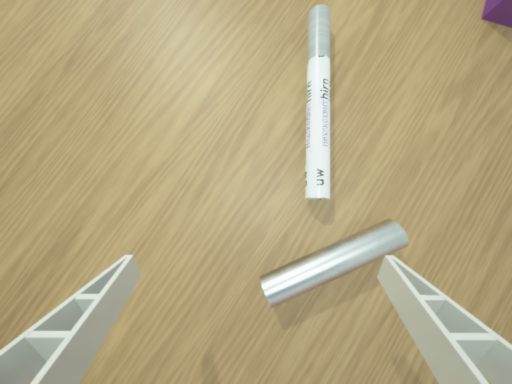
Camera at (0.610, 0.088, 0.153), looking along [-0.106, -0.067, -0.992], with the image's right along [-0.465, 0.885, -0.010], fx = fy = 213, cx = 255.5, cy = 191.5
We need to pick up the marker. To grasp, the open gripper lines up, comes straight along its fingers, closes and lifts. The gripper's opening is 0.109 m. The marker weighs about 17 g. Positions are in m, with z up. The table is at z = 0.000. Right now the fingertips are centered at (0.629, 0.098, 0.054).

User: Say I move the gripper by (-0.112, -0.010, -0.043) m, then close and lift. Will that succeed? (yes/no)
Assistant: yes

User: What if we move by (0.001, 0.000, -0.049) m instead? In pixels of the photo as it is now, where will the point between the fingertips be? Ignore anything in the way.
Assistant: (257, 251)

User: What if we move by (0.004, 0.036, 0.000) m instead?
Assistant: (326, 314)

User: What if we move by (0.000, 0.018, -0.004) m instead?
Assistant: (292, 283)

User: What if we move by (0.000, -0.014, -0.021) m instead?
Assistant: (236, 246)

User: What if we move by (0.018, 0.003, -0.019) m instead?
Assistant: (247, 291)

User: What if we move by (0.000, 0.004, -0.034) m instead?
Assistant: (263, 256)

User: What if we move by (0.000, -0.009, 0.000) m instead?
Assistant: (241, 257)
